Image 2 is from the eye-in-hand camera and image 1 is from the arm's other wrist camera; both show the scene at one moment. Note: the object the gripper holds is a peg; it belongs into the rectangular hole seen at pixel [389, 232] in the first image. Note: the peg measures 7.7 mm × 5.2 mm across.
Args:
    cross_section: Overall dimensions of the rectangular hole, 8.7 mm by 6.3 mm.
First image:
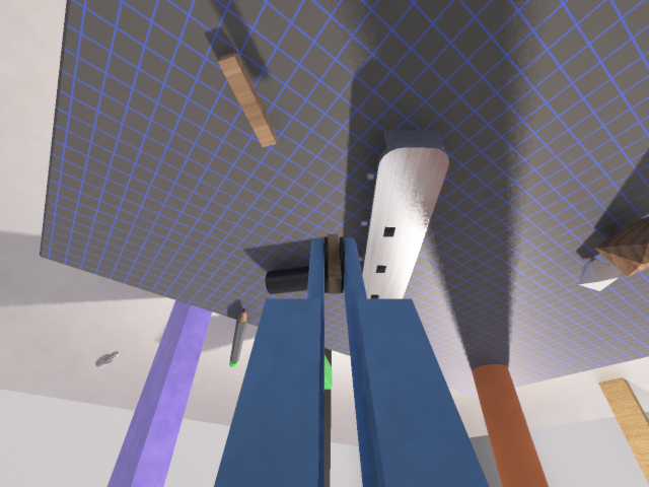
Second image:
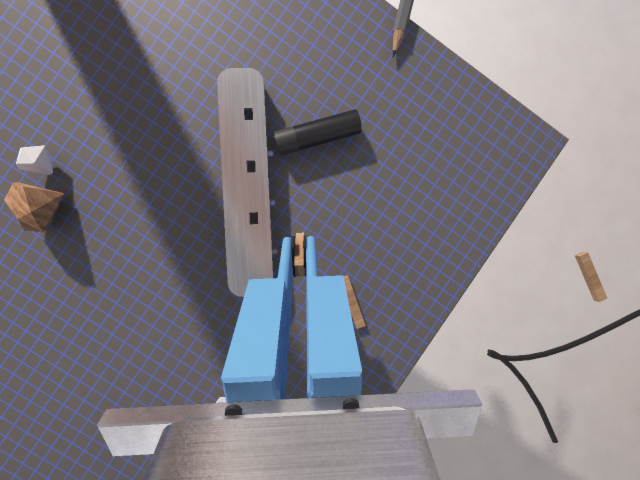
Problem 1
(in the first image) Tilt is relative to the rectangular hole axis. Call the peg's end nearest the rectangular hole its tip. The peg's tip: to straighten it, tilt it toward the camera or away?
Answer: Toward, by 24°.
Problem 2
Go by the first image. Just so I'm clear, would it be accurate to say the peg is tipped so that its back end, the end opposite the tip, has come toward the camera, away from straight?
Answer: Yes
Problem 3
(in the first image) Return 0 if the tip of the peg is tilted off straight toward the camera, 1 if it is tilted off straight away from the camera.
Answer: 1
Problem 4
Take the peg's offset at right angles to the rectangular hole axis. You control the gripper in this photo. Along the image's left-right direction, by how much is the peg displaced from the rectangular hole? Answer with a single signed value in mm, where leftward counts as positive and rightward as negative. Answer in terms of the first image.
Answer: +31 mm
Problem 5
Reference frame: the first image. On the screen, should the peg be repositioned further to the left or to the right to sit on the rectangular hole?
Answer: It should be repositioned further to the right.
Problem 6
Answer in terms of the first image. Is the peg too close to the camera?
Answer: Yes.
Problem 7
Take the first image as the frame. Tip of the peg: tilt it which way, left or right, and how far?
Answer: 5° to the right
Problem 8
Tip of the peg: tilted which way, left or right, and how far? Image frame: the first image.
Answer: 5° to the left
